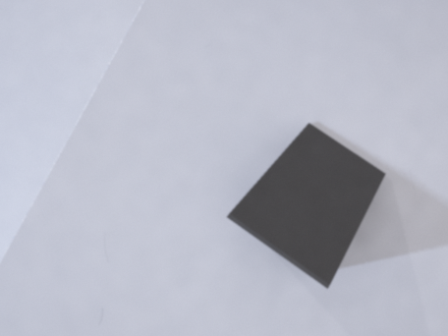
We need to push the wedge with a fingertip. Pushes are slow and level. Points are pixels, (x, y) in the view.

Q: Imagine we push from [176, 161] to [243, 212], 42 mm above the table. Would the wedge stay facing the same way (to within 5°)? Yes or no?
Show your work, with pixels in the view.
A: In the view, it goes mostly right.
The center of mass is at [305, 209].
The push's line passes below the center of mass.
Pushing right, below the center of mass, turns it counterclockwise.
Answer: No
